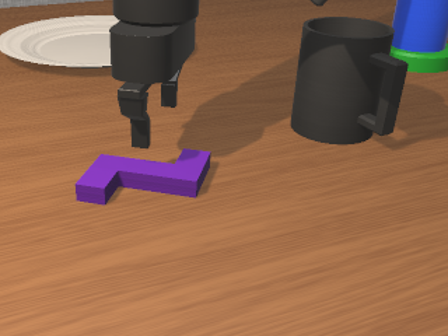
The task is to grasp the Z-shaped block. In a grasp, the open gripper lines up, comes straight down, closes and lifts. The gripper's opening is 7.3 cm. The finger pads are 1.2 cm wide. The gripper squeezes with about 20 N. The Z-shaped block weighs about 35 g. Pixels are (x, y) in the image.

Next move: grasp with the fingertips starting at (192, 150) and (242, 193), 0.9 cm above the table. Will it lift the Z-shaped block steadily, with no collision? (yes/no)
no
